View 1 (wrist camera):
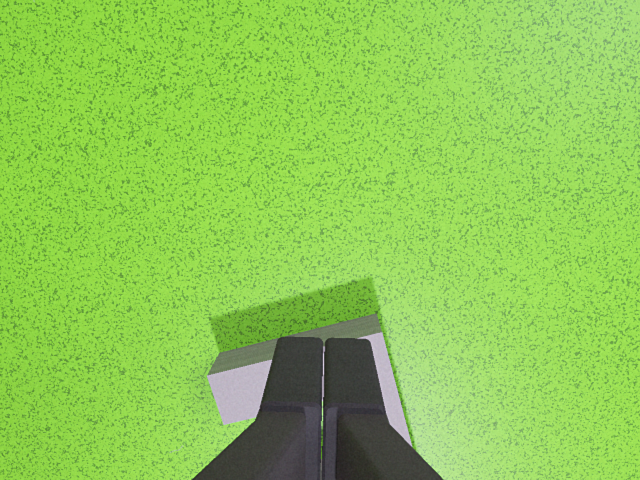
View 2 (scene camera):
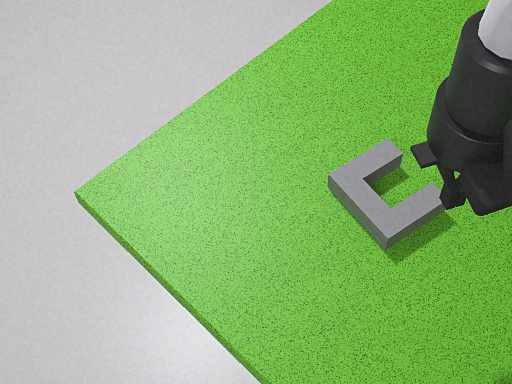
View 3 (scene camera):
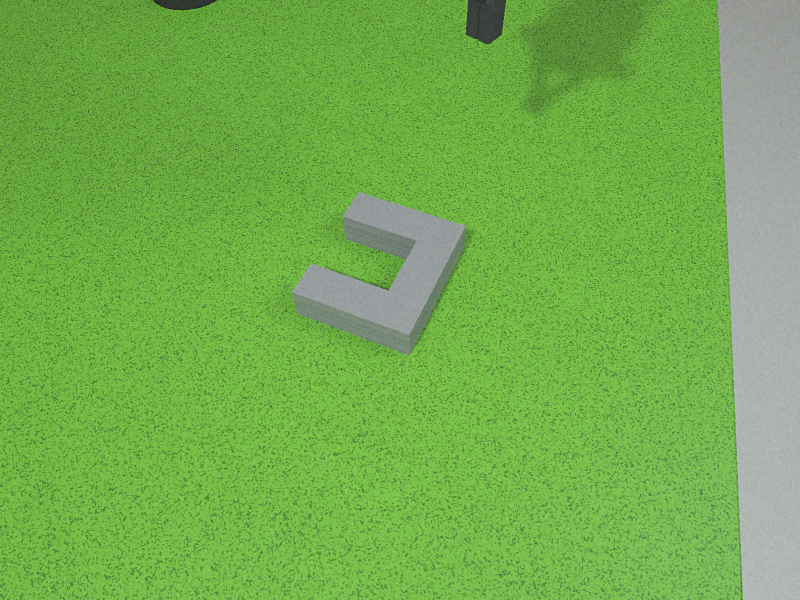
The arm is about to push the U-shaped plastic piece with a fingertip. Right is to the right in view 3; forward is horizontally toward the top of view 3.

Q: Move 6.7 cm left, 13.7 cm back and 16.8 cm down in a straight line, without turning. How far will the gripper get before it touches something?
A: About 17.9 cm
